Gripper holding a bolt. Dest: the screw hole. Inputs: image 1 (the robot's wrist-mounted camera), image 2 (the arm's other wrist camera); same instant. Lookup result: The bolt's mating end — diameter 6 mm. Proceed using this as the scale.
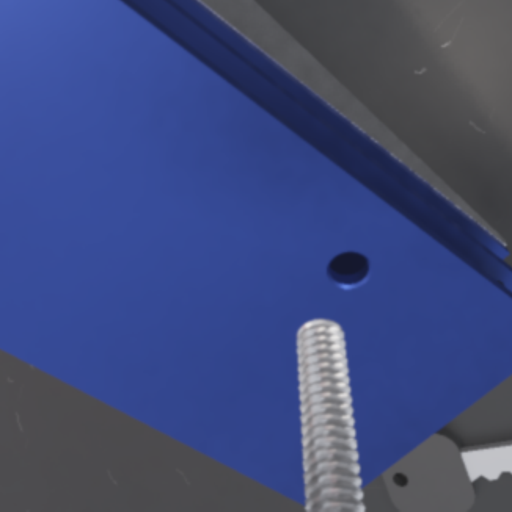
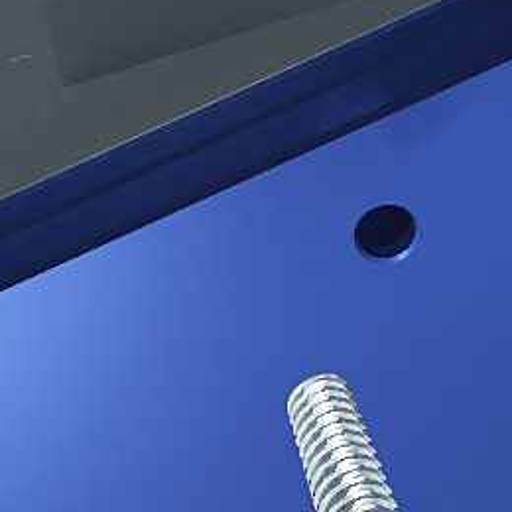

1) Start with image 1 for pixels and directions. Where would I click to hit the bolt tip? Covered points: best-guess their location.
[319, 332]
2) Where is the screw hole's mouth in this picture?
[349, 270]
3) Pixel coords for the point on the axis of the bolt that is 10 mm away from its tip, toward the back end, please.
[326, 407]
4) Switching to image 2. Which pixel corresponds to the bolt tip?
[318, 397]
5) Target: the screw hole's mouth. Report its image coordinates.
[387, 234]
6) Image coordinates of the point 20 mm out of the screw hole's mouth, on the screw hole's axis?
[418, 347]
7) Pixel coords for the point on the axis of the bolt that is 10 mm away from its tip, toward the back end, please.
[350, 491]
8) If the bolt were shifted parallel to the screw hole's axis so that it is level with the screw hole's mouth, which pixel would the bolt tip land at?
[305, 259]
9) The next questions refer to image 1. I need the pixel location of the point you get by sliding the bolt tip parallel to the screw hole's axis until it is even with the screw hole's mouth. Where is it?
[312, 234]
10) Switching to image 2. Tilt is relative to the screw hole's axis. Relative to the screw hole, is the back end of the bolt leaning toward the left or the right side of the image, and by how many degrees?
Toward the right side, 9.9 degrees
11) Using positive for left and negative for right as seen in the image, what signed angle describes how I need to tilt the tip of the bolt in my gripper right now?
-9.9°
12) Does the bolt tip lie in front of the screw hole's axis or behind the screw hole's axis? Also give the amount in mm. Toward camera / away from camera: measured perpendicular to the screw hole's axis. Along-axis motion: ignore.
1 mm behind
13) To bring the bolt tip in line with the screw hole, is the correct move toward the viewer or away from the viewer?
toward
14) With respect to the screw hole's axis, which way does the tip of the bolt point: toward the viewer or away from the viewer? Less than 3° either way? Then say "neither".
toward
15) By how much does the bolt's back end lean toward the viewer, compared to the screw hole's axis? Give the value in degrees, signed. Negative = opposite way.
-5.5
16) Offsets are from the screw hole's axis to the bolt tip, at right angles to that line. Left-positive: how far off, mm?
10 mm
